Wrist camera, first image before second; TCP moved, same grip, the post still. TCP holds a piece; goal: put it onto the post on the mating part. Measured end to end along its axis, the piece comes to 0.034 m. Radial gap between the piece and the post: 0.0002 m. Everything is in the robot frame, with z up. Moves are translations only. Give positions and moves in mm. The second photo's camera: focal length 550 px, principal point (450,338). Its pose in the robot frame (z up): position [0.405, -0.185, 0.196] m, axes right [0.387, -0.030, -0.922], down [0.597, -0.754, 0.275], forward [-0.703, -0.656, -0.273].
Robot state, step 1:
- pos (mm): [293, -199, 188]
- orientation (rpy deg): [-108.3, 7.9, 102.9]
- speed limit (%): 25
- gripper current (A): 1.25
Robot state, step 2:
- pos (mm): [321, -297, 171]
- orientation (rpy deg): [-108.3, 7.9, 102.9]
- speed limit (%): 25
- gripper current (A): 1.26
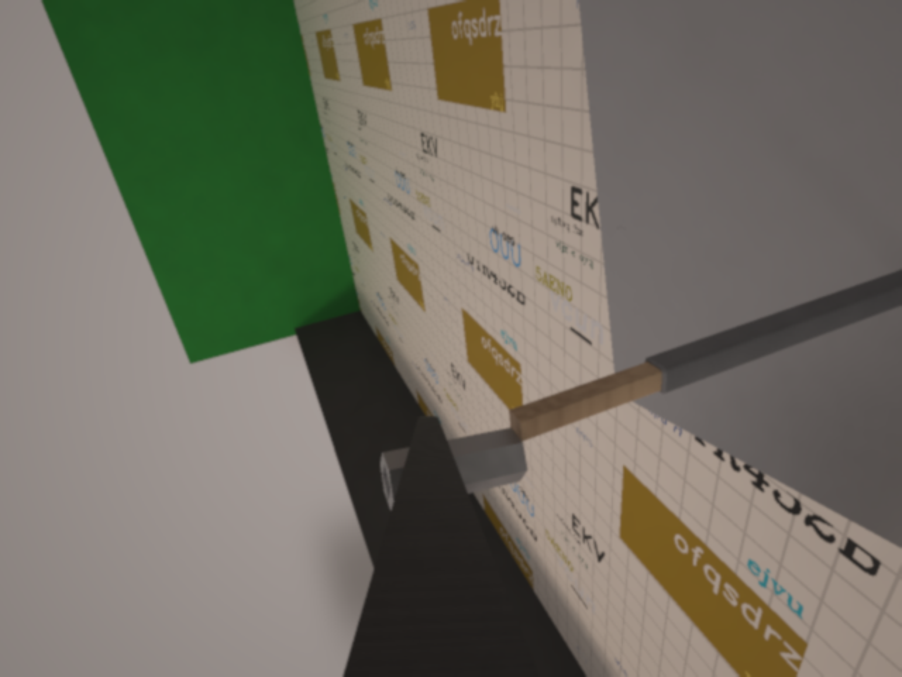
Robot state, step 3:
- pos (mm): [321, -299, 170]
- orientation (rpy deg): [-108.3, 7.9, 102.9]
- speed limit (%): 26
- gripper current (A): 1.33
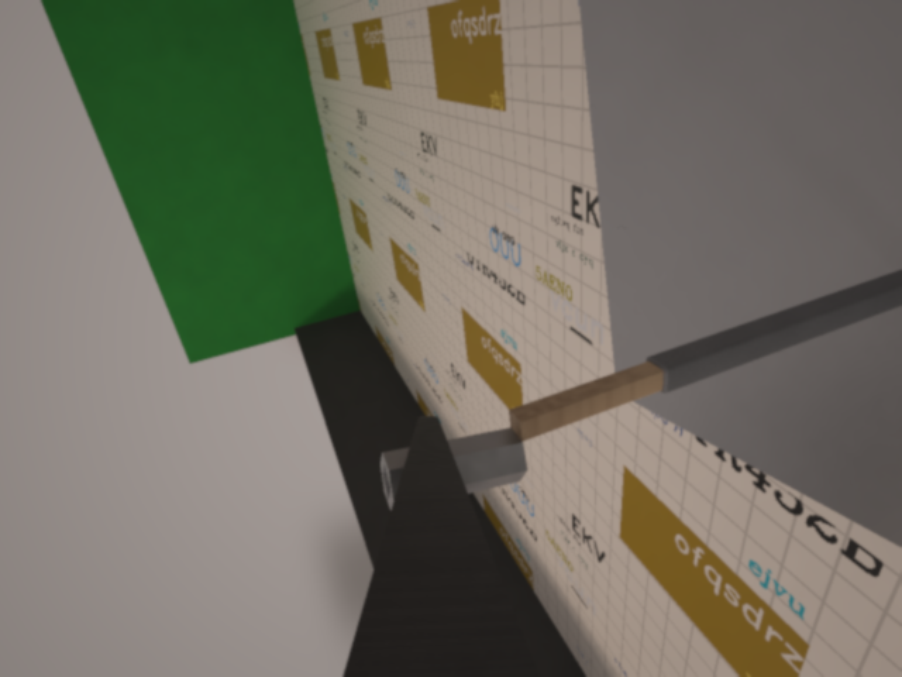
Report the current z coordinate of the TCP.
170
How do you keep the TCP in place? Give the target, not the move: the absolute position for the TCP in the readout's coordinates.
[321, -299, 170]
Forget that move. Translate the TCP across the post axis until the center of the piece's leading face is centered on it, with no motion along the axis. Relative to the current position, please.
[-3, 7, 0]
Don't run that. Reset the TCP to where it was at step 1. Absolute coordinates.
[293, -199, 188]
